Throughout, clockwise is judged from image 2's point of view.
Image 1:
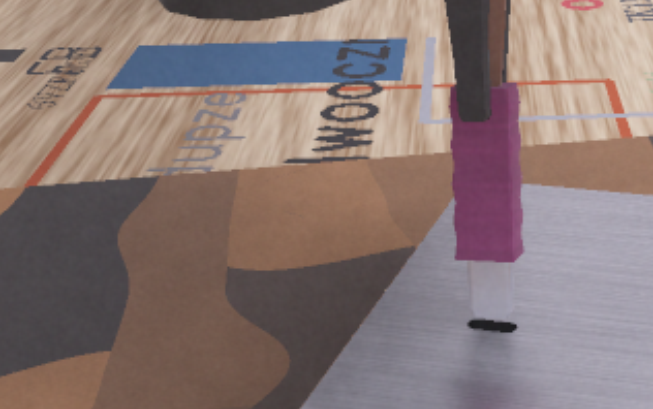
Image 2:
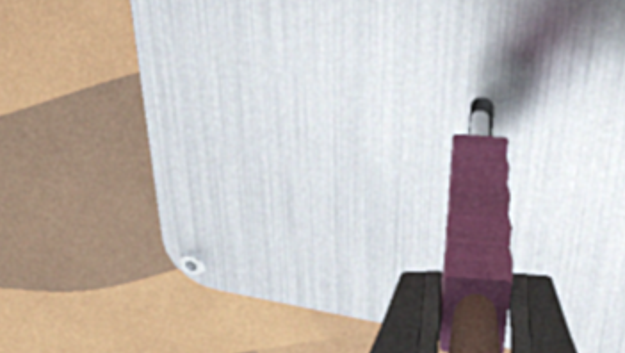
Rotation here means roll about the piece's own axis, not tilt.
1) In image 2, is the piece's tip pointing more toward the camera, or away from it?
away
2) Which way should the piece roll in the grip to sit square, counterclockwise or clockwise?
counterclockwise
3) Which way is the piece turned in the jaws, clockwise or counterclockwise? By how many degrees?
clockwise, 3.1°
